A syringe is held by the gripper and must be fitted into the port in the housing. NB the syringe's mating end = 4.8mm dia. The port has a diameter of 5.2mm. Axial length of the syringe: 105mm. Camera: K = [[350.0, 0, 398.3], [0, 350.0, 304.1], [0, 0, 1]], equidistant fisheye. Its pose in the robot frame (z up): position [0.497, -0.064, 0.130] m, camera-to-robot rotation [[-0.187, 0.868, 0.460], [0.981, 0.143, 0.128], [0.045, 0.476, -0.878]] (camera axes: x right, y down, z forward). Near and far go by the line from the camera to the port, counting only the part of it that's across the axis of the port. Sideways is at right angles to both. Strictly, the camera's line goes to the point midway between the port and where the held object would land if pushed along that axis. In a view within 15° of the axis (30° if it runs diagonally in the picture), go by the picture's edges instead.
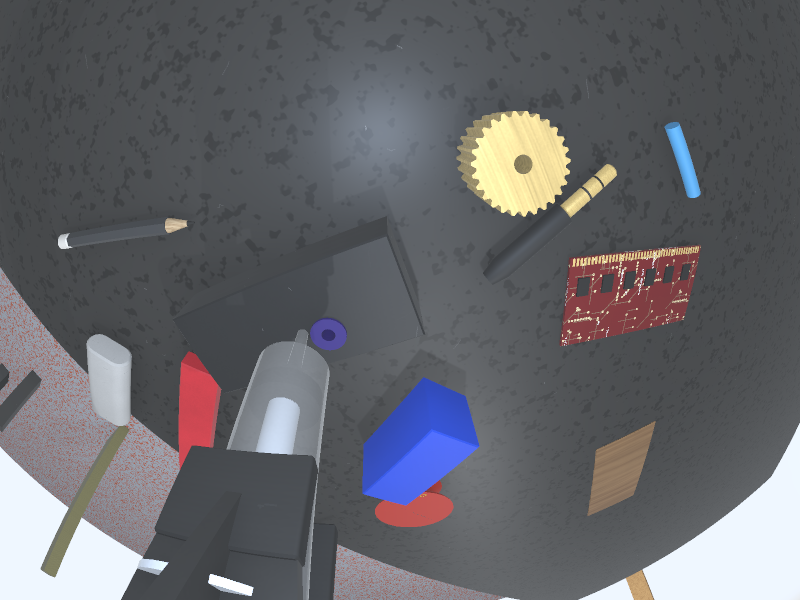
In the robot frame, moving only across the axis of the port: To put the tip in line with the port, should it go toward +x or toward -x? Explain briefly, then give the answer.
Move to the right ≈ 8.9 mm, along [0.16, 0.99, 0.00]
Move further from the camera ≈ 0.4 mm, along [0.99, -0.16, 0.00]
x: 8.9 × 0.16 + 0.4 × 0.99 = 1.8 mm
Final answer: +x

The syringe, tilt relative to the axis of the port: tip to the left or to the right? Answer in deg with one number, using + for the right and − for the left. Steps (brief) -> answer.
Tip at (302, 333)
30 mm back along its center line: (287, 394)
If it were straight, that would be at (284, 391)
The difference has a component of 3.5 px to the right
At about 3.5 px/mm, that's 3.5 / 3.5 = 1.0 mm
Its back end leans asin(1.0 / 30) = 2° that way, so its tip points to the left
Final answer: -2

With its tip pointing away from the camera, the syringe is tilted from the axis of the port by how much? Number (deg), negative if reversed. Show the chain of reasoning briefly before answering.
If it were straight, the syringe would be seen about 35° from end-on
It's seen about 37° from end-on
Its back end leans 37 - 35 = 2° further from the camera, so its tip points nearer to the camera
Final answer: -2

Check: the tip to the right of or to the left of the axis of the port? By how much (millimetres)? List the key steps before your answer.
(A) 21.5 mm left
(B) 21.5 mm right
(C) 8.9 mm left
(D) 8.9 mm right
Tip at (302, 333), port at (328, 335)
Gap along the axis ≈ 4.0 mm
Pushed straight in, it lands at (305, 327)
Its miss has a component of 24.5 px to the left
Scale that way ≈ 2.75 px/mm
Offset = 24.5 / 2.75 = 8.9 mm
Final answer: C

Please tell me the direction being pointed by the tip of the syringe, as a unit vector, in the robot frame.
[-0.04, -0.03, -1.00]

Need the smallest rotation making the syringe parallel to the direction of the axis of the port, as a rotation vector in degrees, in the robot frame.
[2, -2, 0]

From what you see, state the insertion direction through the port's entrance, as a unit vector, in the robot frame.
[0.00, 0.00, -1.00]

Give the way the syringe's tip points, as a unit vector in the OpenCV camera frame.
[-0.07, -0.51, 0.86]

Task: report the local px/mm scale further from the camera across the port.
2.3
